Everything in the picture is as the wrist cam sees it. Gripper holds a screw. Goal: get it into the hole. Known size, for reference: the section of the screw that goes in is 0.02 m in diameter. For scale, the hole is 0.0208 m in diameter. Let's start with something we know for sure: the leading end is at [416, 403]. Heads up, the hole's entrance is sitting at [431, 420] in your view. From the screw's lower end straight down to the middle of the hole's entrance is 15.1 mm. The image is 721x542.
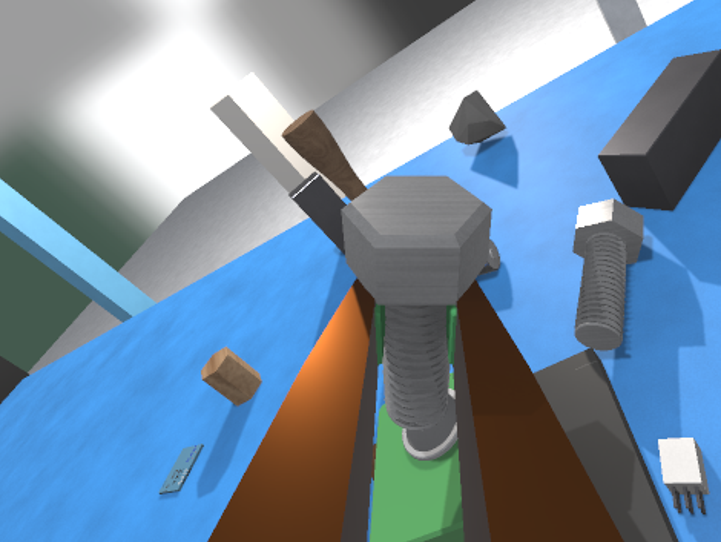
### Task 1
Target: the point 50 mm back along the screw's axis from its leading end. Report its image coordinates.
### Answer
[416, 278]
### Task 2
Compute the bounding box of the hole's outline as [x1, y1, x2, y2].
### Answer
[406, 392, 457, 451]
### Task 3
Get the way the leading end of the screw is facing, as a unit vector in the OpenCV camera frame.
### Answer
[0.00, 0.86, 0.50]
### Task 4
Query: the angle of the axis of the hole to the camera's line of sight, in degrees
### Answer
47°
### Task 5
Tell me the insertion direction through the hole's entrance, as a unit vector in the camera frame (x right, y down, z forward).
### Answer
[0.57, 0.71, 0.41]
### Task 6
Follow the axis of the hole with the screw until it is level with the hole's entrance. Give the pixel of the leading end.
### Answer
[442, 428]
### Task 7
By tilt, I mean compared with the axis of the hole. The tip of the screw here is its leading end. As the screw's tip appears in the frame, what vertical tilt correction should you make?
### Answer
Tip tilted up
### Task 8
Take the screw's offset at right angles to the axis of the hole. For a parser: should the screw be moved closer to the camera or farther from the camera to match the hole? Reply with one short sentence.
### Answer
It should be moved farther from the camera.
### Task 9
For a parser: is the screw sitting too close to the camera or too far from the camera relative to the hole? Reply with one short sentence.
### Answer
It is too close to the camera.
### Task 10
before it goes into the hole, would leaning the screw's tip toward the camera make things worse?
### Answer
no
